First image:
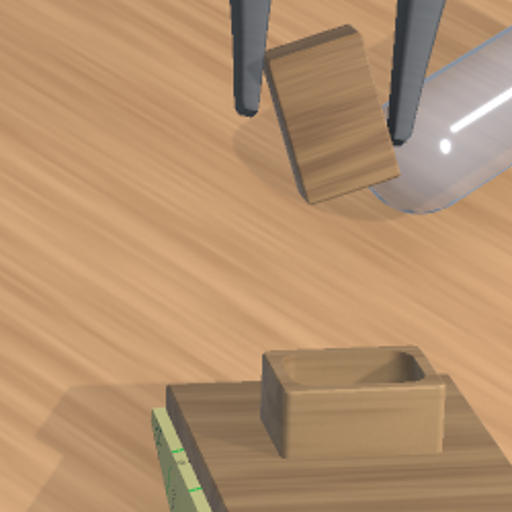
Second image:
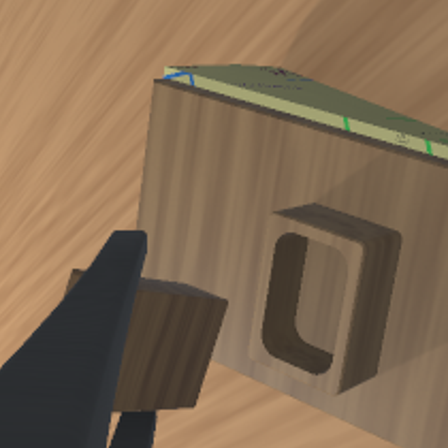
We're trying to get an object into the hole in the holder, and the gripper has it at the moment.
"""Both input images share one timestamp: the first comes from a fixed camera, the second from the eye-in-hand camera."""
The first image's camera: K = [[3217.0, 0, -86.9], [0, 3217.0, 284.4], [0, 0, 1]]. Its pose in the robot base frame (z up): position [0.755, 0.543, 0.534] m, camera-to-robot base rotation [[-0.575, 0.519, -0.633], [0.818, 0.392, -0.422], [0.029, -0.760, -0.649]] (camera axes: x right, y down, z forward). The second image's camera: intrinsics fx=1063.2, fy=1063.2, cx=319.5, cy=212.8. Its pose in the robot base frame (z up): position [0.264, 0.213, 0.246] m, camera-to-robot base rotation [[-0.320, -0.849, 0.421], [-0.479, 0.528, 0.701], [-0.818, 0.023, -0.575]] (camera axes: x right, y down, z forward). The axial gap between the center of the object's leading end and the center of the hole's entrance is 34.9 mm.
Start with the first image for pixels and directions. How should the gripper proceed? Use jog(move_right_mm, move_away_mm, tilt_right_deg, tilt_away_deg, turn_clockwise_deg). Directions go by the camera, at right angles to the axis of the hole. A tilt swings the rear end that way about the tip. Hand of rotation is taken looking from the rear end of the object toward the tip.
jog(2.0, -2.1, 17, 0, 0)
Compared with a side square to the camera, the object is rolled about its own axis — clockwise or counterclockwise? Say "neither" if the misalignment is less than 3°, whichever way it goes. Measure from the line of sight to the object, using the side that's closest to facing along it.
Counterclockwise
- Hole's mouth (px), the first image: (352, 367)
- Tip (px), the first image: (350, 186)
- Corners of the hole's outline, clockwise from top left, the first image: (277, 354), (408, 349), (430, 381), (295, 386)
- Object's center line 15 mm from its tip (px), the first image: (328, 110)
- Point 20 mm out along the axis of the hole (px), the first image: (357, 266)
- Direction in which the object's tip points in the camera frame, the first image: [0.30, 0.91, 0.29]
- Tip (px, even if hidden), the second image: (190, 345)
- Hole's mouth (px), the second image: (303, 303)
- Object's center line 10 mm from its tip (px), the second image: (154, 343)
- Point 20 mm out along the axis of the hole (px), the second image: (236, 327)
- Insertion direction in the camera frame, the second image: [0.56, -0.13, 0.82]
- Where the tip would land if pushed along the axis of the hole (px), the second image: (315, 301)
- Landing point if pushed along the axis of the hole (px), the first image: (342, 363)
